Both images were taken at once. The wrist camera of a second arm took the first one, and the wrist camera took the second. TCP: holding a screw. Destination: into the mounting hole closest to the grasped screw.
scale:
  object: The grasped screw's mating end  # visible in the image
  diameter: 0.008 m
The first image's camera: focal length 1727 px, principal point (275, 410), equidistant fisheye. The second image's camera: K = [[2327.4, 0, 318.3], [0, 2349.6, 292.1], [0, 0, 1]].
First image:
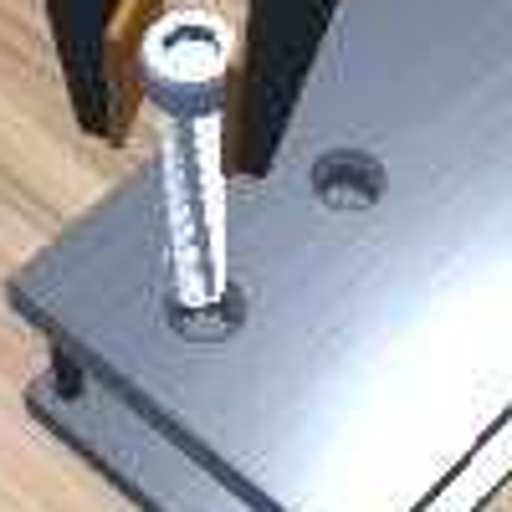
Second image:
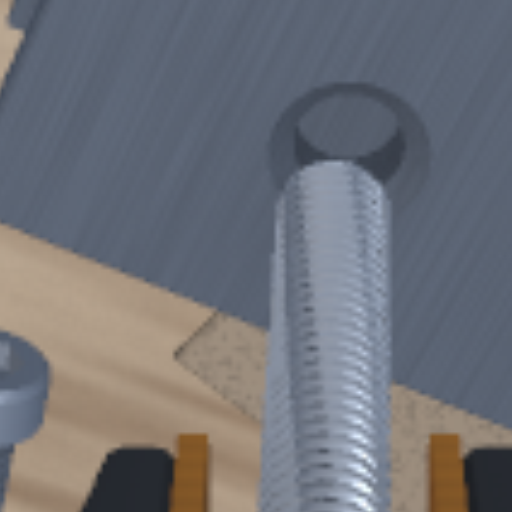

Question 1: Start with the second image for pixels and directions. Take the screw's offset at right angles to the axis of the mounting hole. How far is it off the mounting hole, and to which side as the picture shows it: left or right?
1 mm to the left
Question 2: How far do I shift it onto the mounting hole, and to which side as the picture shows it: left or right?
1 mm to the right
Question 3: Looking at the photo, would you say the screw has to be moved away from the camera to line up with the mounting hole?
No
